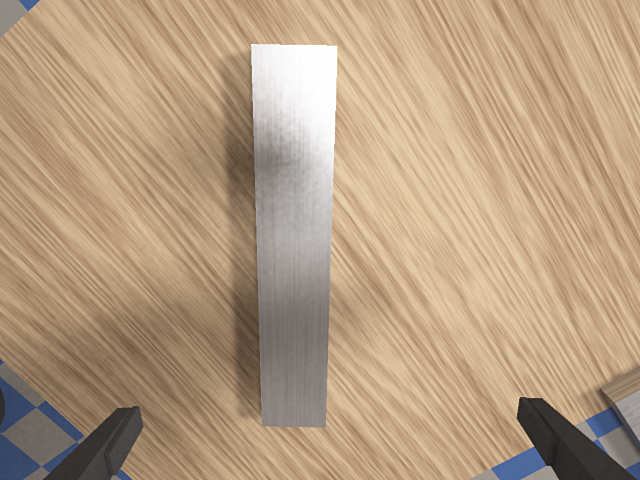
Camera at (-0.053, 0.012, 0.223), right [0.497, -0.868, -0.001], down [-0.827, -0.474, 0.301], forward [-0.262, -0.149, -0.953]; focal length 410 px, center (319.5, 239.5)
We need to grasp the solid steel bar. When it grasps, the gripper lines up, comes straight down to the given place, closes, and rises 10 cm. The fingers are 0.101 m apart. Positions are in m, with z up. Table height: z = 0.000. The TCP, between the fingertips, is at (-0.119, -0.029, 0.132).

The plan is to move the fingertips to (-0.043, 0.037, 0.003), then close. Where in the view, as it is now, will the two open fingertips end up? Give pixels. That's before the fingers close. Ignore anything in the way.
(185, 70) and (387, 63)

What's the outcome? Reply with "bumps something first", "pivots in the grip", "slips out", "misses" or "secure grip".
pivots in the grip
